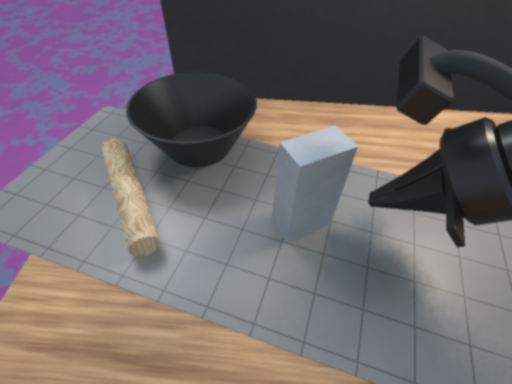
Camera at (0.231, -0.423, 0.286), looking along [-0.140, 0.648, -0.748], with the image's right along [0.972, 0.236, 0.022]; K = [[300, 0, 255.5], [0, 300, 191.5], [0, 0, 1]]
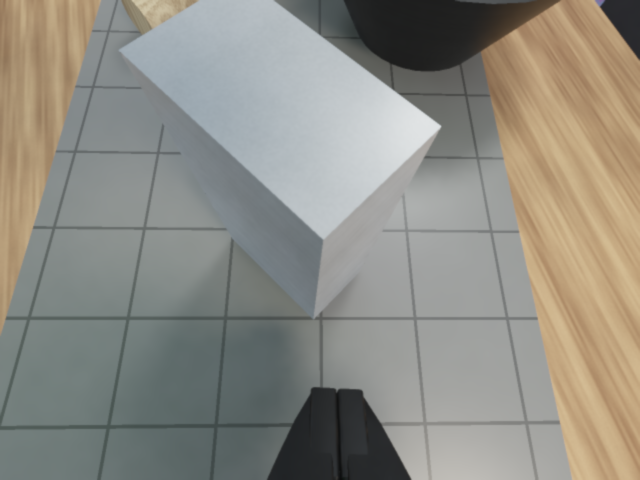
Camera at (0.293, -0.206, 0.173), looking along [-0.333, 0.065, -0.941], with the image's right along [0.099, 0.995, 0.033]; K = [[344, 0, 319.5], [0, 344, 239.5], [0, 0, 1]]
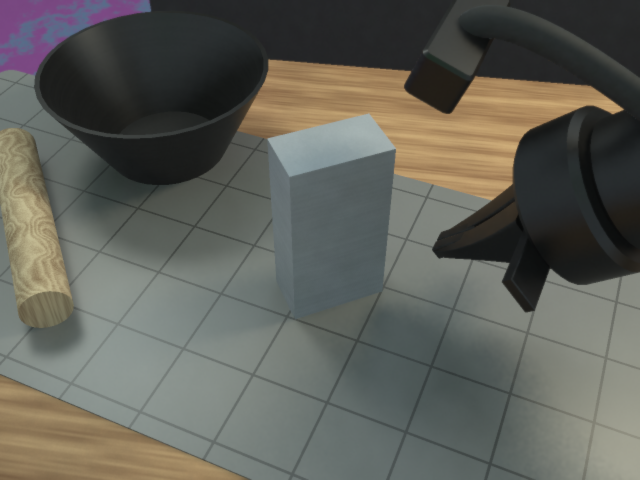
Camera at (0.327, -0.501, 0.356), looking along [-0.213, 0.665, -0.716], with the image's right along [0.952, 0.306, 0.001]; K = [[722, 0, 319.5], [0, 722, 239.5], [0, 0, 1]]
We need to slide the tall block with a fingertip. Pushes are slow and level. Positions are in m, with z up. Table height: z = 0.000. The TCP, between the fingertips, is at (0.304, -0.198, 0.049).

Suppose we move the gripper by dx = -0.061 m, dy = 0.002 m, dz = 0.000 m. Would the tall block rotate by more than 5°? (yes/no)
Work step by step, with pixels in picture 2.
The push goes from (336, 395) to (323, 225).
In picture 2, it goes mostly up.
The center of mass is at (289, 207). Projected to the push's height, it's at (290, 218).
The push's line passes right of the center of mass.
Pushing up, right of the center of mass, turns it counterclockwise.
Answer: yes

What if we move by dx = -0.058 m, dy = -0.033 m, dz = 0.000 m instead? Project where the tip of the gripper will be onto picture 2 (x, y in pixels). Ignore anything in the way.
(232, 238)

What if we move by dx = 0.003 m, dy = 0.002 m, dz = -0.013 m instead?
(340, 401)

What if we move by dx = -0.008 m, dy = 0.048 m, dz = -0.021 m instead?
(448, 355)

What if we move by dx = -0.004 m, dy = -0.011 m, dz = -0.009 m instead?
(302, 383)

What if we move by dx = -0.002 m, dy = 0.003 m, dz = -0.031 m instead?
(336, 382)
